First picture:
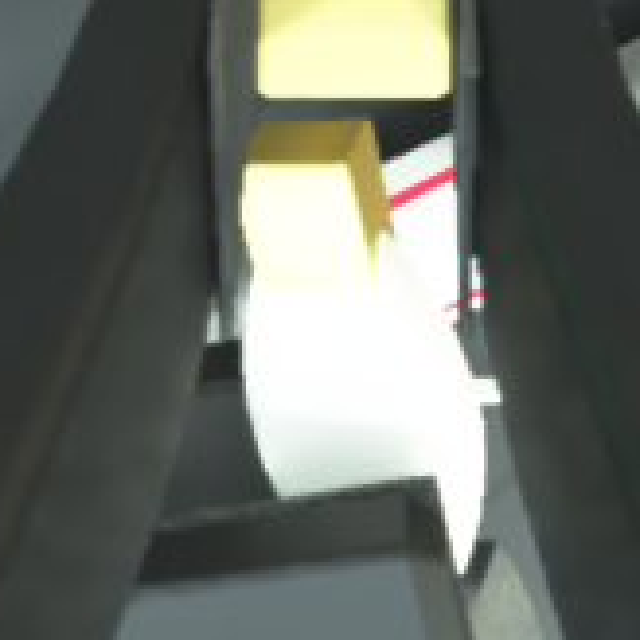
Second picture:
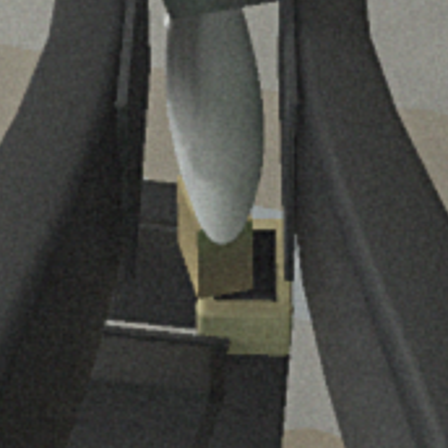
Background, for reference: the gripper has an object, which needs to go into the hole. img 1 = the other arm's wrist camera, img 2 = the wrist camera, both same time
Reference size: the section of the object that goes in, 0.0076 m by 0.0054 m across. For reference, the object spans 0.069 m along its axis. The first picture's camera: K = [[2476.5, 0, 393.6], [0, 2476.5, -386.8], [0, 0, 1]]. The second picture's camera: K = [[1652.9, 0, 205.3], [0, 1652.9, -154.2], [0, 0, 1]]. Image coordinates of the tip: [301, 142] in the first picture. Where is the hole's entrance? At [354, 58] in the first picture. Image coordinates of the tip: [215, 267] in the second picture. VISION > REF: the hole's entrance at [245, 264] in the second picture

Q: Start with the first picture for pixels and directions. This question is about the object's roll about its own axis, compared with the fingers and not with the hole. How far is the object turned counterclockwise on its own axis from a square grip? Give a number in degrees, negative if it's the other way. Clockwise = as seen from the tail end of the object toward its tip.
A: 16
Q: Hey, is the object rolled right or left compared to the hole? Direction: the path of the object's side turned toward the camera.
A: left
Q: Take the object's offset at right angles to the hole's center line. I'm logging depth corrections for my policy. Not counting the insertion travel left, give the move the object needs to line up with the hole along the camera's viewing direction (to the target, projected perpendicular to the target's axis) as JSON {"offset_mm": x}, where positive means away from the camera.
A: {"offset_mm": 3}
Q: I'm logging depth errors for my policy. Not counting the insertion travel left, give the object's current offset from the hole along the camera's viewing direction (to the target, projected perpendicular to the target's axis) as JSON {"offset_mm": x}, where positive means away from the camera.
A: {"offset_mm": -3}
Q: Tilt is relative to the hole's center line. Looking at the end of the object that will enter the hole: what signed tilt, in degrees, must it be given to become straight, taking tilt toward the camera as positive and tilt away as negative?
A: 2°
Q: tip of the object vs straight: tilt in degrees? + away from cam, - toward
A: +2°
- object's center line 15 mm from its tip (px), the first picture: [348, 345]
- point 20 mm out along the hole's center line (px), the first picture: [355, 326]
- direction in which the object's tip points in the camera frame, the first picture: [-0.19, -0.93, -0.31]
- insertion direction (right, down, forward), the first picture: [0.00, -0.94, -0.34]
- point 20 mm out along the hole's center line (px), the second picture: [251, 138]
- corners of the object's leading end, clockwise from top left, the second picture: [178, 245], [231, 235], [252, 289], [198, 301]
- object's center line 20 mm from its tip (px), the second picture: [213, 106]
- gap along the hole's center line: 4 mm
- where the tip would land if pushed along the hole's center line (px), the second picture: [214, 291]
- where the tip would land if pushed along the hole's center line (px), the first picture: [300, 84]
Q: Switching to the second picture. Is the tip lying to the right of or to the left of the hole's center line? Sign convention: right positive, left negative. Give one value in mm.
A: -3
